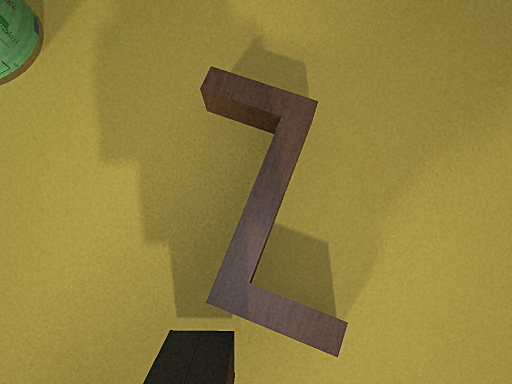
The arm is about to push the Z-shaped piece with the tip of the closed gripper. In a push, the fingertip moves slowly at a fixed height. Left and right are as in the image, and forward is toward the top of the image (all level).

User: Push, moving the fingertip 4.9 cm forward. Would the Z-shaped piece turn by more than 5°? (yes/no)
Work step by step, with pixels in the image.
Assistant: The push goes from (202, 353) to (206, 240).
In the image, it goes mostly up.
The center of mass is at (266, 200).
The push's line passes left of the center of mass.
Pushing up, left of the center of mass, turns it clockwise.
Answer: yes
